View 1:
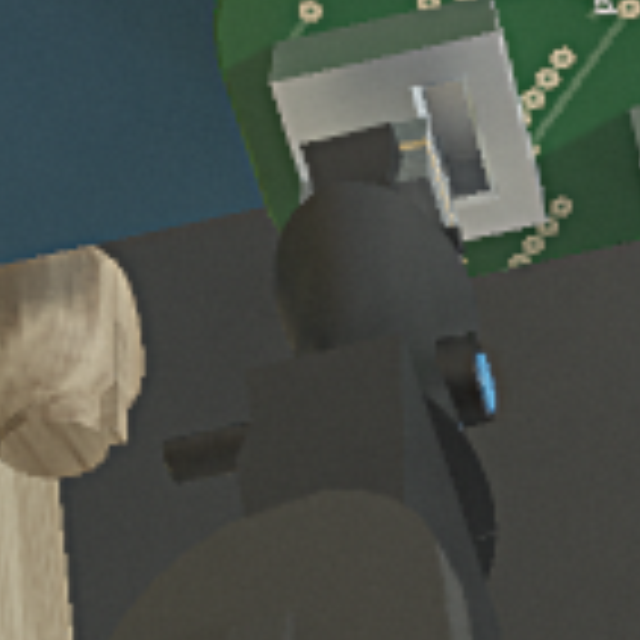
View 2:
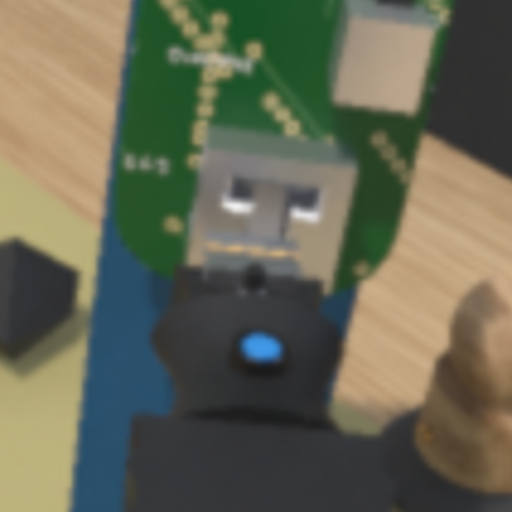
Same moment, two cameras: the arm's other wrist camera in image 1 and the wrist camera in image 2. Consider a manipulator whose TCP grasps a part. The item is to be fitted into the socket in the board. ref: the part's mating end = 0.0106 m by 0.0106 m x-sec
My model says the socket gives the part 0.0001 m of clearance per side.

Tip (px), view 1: (376, 187)
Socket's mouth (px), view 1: (411, 154)
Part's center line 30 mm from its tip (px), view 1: (378, 455)
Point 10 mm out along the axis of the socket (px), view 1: (413, 225)
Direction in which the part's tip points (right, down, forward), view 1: [-0.02, -0.41, 0.91]
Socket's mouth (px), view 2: (269, 224)
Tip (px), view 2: (245, 271)
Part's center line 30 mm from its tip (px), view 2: (252, 433)
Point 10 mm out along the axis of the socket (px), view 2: (272, 267)
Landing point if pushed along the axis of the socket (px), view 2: (244, 237)
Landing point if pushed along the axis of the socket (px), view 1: (376, 131)

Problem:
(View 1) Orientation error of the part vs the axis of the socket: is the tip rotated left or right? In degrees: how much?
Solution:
0 deg

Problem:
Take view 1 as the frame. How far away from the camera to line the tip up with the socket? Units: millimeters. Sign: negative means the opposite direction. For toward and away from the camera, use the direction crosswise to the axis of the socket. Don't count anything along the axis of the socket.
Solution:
2.2

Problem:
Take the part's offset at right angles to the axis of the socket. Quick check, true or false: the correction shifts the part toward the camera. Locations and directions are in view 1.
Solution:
False
